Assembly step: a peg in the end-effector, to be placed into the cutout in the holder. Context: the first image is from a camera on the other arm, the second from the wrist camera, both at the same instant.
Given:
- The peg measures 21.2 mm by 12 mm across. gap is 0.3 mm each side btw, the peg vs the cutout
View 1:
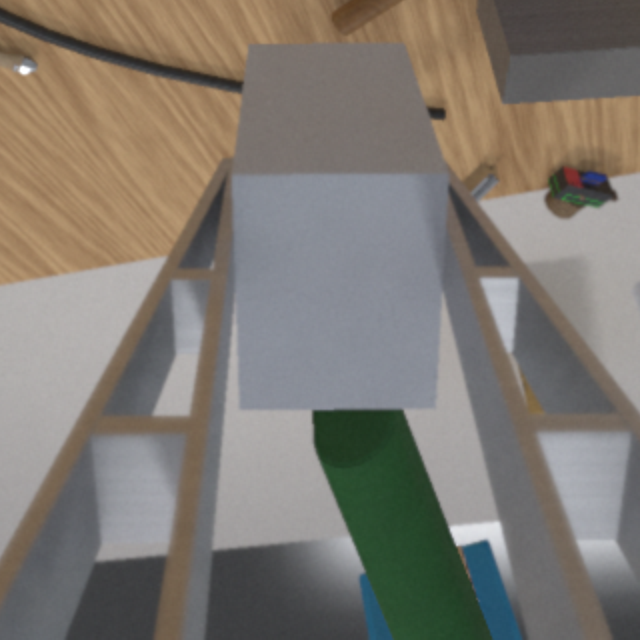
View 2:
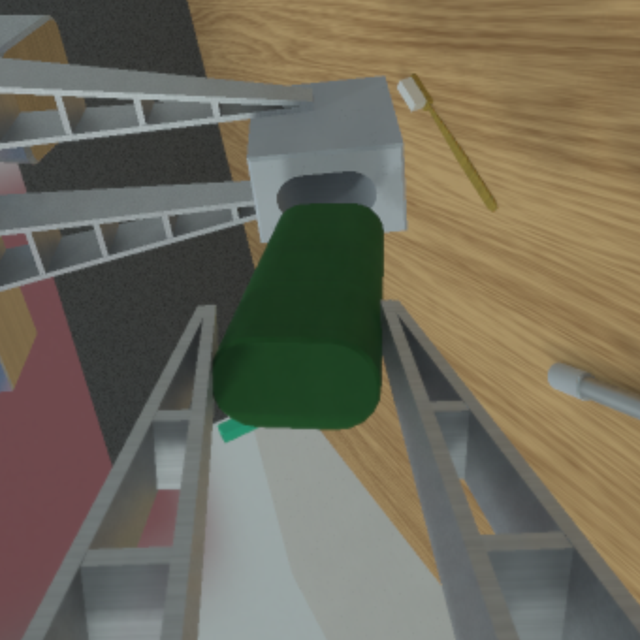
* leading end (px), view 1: x=349, y=399
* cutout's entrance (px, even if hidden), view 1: x=330, y=311
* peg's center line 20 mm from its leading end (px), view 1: x=395, y=511
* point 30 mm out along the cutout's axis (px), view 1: x=329, y=477
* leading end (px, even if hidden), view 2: x=329, y=232
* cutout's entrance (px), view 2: x=326, y=197
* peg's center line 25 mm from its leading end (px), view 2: x=317, y=283
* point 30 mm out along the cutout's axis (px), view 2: x=335, y=296
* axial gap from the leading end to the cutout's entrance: 15.5 mm
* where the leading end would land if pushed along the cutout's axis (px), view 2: x=325, y=186
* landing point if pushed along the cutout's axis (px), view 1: x=351, y=310
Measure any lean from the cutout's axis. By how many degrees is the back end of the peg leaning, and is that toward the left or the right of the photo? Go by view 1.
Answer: 20.3°, toward the right.
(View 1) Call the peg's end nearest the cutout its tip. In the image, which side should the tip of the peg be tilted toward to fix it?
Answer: Right
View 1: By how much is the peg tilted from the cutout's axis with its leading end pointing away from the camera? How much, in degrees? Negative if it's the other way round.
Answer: +4.7
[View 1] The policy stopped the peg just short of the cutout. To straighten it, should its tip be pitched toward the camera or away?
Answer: Its tip should be pitched toward the camera.
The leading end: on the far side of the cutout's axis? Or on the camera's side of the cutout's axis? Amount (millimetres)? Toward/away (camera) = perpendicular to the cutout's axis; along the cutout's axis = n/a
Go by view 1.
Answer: 0.3 mm to the far side
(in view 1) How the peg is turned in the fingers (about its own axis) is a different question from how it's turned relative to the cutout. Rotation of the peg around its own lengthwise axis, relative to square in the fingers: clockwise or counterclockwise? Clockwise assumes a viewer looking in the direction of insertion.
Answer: counterclockwise
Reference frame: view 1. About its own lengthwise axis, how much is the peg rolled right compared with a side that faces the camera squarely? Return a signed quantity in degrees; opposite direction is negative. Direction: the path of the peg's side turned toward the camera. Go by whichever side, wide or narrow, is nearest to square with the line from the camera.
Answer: -12.2
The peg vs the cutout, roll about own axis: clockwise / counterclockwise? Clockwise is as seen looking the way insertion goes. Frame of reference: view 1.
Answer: clockwise
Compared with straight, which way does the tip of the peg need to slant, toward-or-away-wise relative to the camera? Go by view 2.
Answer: Toward the camera
